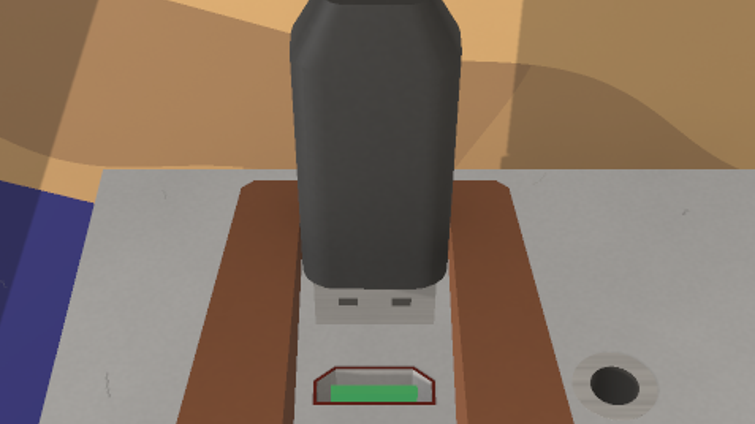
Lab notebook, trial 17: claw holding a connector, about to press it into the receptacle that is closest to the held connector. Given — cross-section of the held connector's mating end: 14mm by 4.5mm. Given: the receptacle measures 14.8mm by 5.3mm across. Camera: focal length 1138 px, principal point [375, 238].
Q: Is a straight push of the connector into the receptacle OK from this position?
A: Yes. It's lined up and straight, so push it straight in.
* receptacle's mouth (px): [374, 385]
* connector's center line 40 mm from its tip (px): [375, 34]
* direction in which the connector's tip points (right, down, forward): [0.00, 0.70, 0.71]
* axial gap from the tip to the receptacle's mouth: 0.0143 m
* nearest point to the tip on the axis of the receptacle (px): [374, 312]
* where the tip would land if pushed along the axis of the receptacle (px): [374, 384]
